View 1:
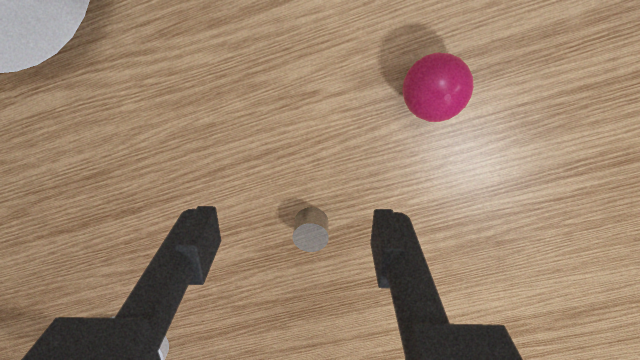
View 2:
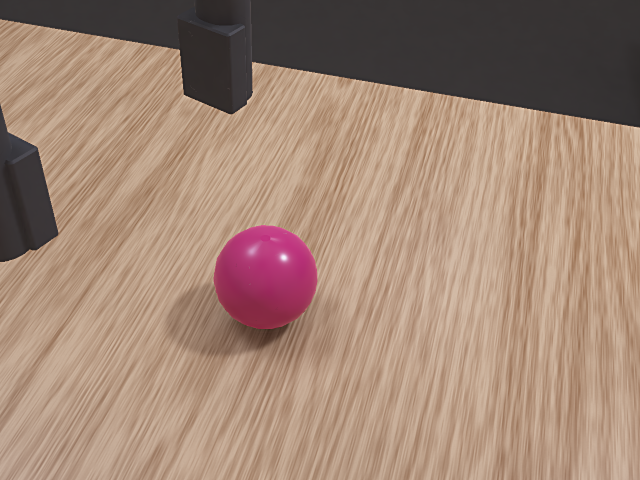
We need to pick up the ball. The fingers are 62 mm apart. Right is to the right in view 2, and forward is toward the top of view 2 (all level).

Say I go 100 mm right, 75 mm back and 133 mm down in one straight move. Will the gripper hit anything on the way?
No.
